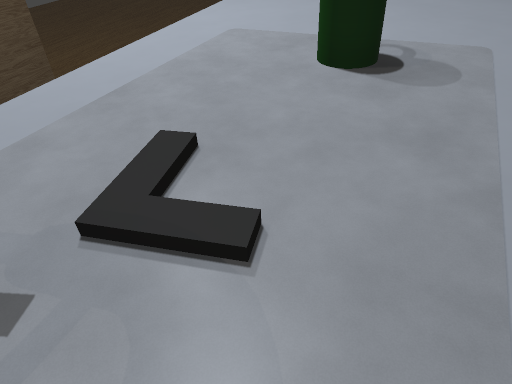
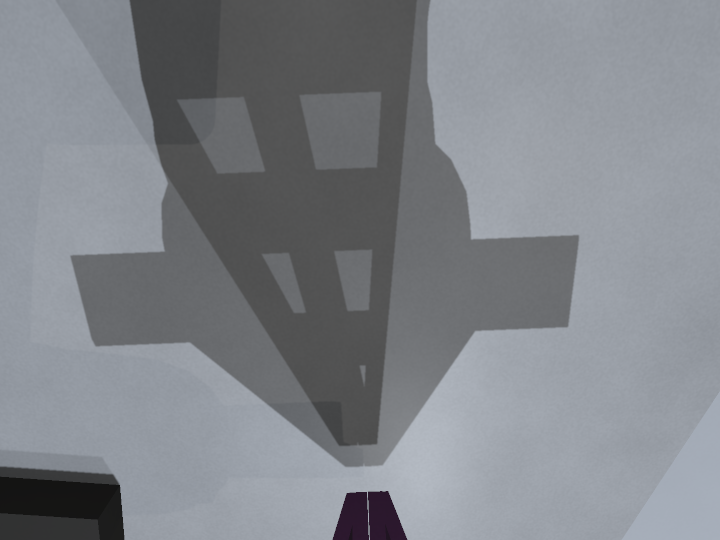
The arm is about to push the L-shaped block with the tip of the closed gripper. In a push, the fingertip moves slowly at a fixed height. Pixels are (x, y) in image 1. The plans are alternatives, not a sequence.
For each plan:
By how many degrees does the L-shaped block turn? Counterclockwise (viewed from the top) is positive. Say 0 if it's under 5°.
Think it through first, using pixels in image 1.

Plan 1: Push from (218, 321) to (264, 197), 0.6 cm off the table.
Center of mass: (163, 194)
Looking along the push, its line passes 6.2 cm right of the center of mass.
Pushing on the right turns it counterclockwise.
Answer: 30

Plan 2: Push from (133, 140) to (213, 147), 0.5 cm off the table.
Center of mass: (163, 194)
Looking along the push, its line passes 5.9 cm left of the center of mass.
Pushing on the left turns it clockwise.
Answer: -32

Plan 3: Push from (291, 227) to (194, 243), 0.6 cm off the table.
Center of mass: (163, 194)
Looking along the push, its line passes 4.8 cm left of the center of mass.
Pushing on the left turns it clockwise.
Answer: -18
